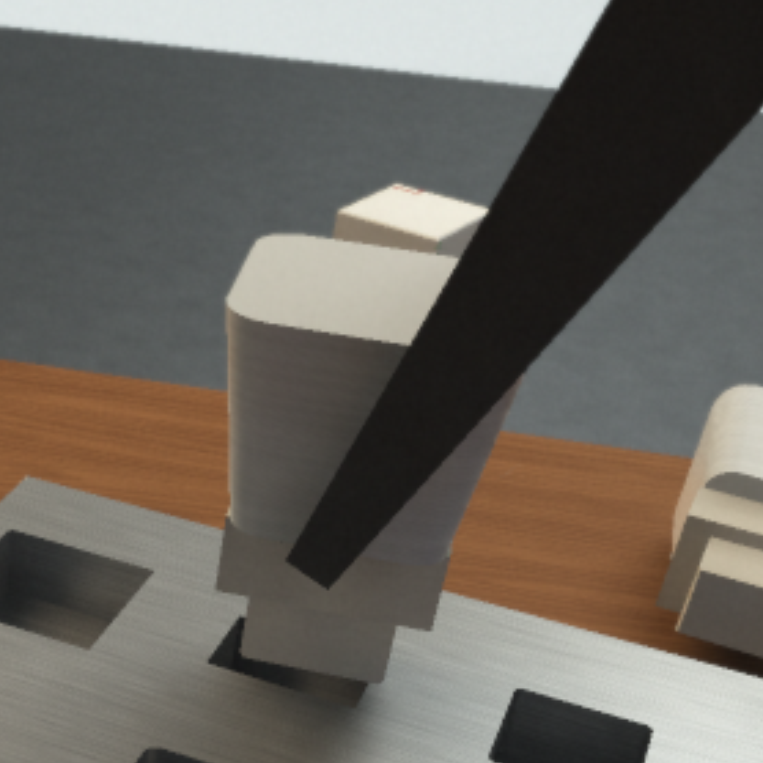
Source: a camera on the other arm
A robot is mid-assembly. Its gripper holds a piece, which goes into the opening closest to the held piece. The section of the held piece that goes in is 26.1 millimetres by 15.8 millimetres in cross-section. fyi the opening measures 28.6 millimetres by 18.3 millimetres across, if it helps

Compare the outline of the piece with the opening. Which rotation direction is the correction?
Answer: Clockwise
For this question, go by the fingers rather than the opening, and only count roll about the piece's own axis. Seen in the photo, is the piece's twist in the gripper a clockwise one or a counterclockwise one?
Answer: It's a counterclockwise twist.
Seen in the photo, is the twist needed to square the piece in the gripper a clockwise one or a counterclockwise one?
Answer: It's a clockwise twist.
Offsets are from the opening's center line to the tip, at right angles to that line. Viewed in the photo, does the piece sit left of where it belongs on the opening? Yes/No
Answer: No
